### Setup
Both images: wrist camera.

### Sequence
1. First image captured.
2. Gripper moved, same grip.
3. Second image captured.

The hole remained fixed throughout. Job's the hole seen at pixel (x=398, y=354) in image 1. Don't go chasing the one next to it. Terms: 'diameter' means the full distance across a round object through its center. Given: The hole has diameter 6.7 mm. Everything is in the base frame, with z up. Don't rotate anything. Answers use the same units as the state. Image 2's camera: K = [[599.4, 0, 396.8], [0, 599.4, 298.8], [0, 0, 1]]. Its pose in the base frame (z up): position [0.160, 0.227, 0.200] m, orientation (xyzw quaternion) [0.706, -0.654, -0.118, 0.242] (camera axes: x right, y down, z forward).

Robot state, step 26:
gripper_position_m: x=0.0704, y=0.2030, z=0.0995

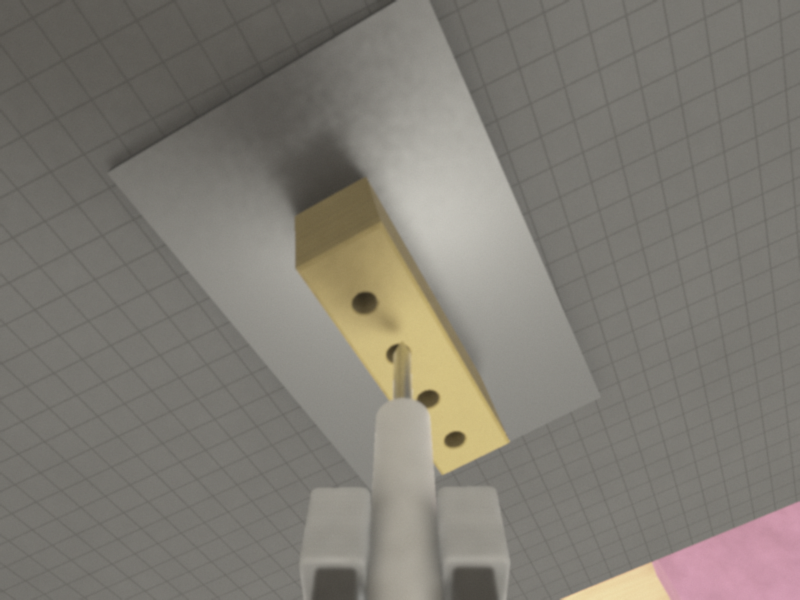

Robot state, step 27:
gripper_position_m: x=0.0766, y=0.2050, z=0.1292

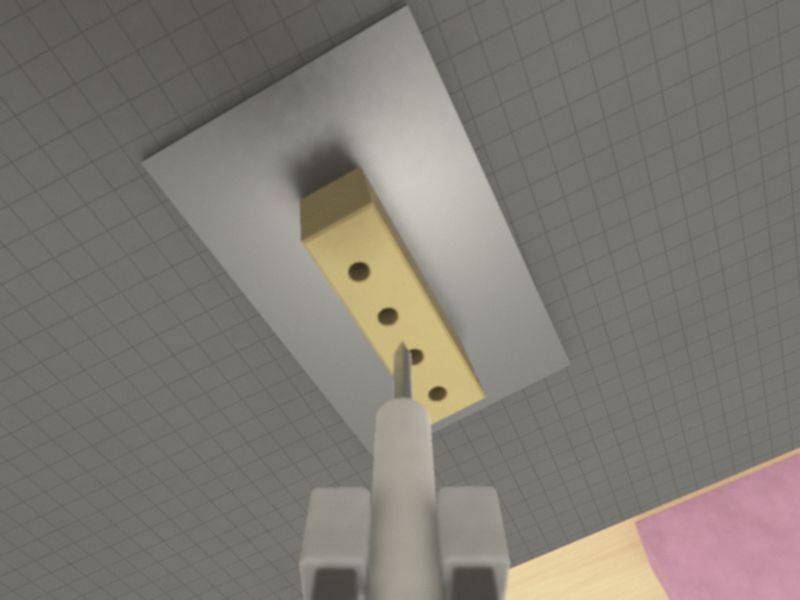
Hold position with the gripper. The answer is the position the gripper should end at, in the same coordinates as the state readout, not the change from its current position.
x=0.0766, y=0.2050, z=0.1292
